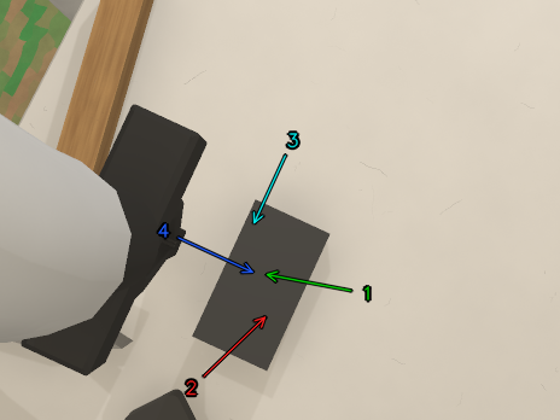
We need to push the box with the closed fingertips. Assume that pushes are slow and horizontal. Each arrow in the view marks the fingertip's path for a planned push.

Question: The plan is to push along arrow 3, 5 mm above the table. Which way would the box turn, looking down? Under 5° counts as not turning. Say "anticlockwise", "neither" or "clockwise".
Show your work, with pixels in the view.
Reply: The push goes from (285, 155) to (254, 222).
In the view, it goes mostly down.
The center of mass is at (263, 281).
The push's line passes left of the center of mass.
Pushing down, left of the center of mass, turns it counterclockwise.
Answer: anticlockwise
